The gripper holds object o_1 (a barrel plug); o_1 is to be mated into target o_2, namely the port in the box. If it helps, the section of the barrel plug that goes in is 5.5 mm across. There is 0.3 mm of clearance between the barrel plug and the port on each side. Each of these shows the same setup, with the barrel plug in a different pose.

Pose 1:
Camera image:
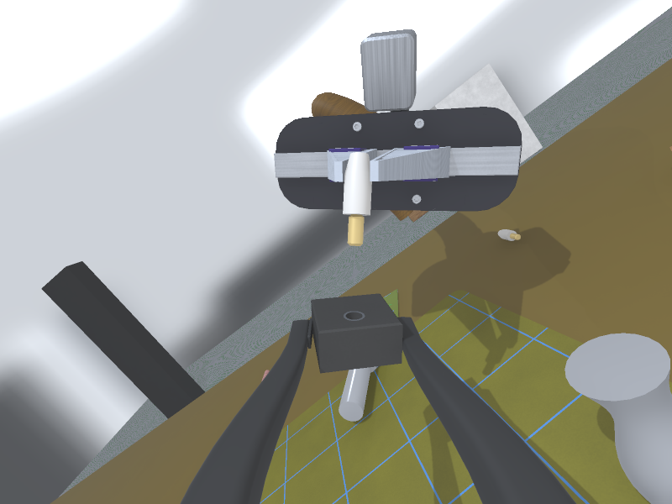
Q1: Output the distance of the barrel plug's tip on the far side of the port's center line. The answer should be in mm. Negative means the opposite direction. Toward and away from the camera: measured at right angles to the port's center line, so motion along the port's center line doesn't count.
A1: 3.8
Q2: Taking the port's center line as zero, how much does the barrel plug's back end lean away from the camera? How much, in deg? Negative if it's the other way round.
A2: 13
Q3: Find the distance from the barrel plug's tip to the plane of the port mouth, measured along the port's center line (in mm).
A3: 25.5

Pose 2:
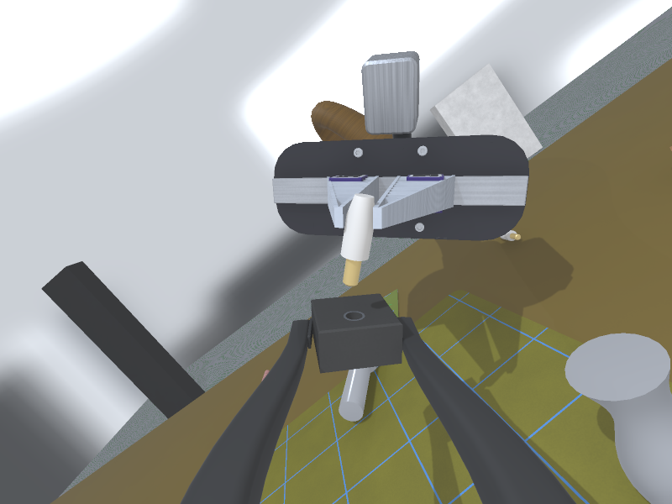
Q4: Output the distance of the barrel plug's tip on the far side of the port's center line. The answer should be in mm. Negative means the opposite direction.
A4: 0.5
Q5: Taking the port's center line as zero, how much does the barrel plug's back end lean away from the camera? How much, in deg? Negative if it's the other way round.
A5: -3
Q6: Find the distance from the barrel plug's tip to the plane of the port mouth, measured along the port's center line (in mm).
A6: 12.1

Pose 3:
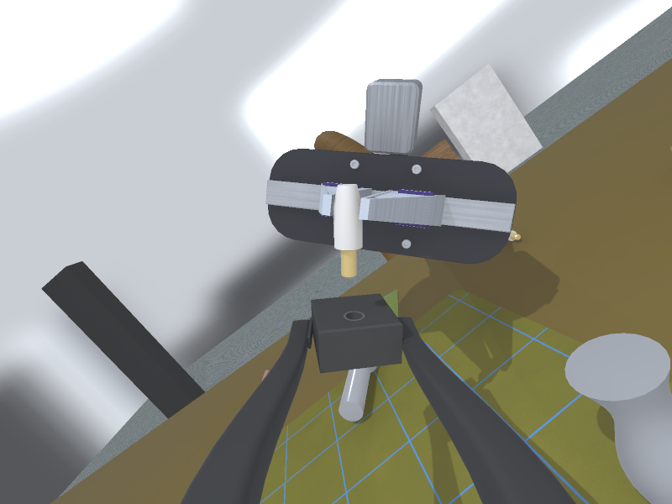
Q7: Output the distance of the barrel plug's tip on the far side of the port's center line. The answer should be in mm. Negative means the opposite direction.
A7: 0.4
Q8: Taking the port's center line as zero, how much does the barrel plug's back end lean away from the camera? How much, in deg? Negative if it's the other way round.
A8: 0
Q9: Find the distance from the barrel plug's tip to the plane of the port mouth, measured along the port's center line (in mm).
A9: 15.1

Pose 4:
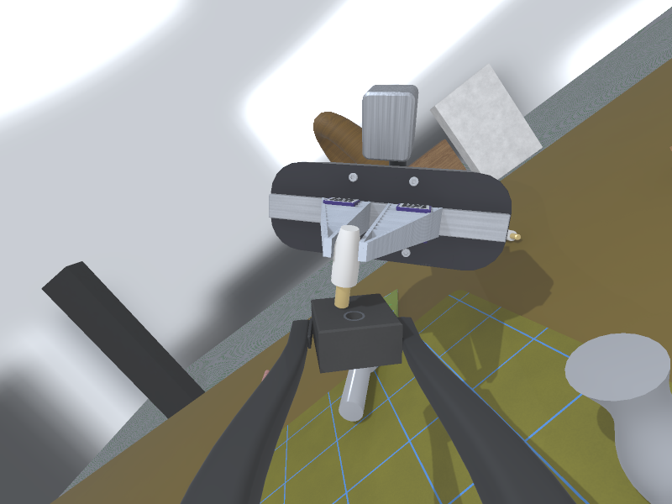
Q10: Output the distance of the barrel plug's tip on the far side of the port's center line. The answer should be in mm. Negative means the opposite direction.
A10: 7.5
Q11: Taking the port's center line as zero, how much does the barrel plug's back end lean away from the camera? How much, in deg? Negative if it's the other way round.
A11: -8
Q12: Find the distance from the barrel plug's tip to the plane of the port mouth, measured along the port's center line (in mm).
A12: 0.5
